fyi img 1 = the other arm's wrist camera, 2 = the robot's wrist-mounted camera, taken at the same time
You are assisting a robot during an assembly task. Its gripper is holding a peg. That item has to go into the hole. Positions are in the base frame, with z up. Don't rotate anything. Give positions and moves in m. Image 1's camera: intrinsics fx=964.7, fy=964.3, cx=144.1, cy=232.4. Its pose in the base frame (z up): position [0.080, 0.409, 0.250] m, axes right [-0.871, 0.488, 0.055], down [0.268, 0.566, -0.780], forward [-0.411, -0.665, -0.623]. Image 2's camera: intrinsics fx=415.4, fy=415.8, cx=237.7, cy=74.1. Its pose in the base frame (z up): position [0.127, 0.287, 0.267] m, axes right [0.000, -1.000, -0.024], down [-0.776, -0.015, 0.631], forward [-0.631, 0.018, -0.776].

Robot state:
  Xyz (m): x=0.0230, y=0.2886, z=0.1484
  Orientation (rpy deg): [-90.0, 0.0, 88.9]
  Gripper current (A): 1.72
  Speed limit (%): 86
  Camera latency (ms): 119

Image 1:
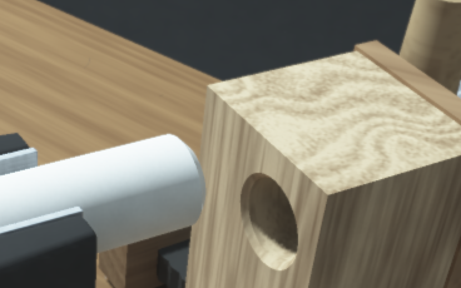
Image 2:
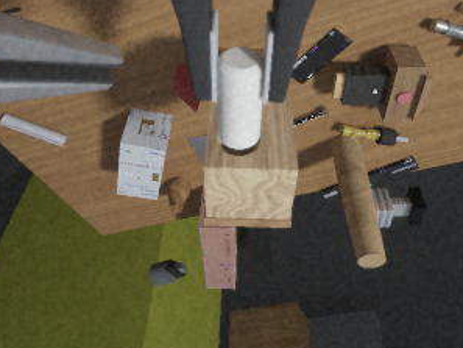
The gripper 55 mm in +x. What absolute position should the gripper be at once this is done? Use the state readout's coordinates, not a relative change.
x=0.0780, y=0.2886, z=0.1484
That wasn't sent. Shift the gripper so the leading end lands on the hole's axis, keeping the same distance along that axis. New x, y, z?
x=0.0230, y=0.2886, z=0.1316
